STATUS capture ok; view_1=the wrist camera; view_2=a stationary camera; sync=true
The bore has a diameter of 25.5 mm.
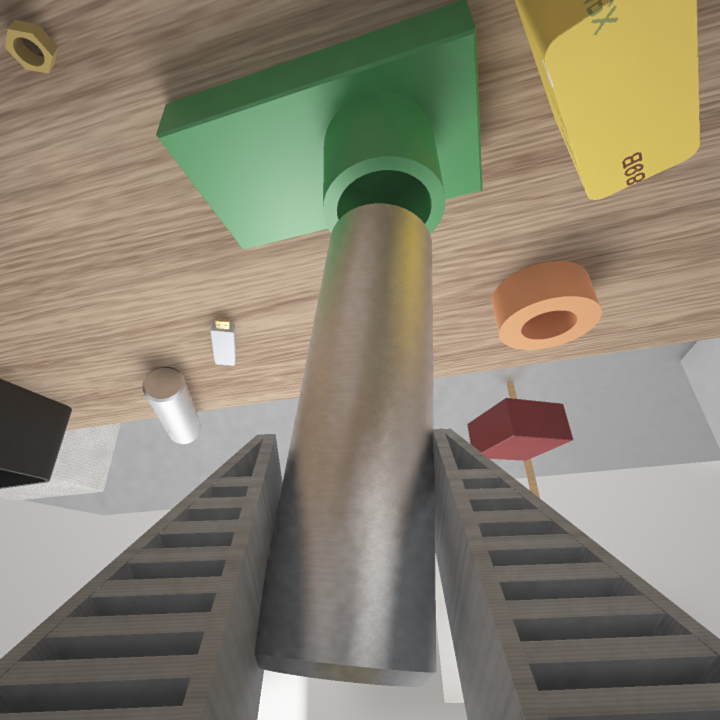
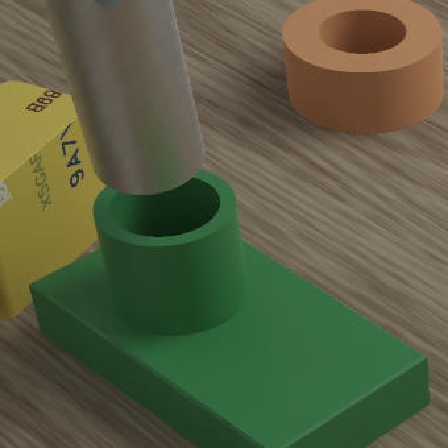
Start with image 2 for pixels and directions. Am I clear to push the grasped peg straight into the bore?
No. Swing the grasped peg's back end 3° right and 8° away from the camera, pivoting on its tip. Shift the grasped peg 1.6 mm right and 2.3 mm away from the camera. Then push it straight in.
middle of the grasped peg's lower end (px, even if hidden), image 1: (380,243)
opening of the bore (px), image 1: (384,211)
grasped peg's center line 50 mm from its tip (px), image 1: (364,426)
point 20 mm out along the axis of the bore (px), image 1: (389,268)
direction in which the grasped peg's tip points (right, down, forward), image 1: [0.09, -0.82, 0.56]
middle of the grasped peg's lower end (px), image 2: (150,161)
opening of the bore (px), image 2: (165,204)
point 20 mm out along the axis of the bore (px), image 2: (152,132)
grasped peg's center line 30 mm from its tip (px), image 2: (122,56)
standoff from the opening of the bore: 13.7 mm
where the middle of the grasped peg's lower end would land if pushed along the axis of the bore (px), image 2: (159,211)
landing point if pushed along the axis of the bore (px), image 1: (377,205)
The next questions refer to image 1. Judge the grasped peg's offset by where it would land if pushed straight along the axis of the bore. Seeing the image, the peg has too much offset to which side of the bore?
The left
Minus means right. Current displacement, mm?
1.5 mm
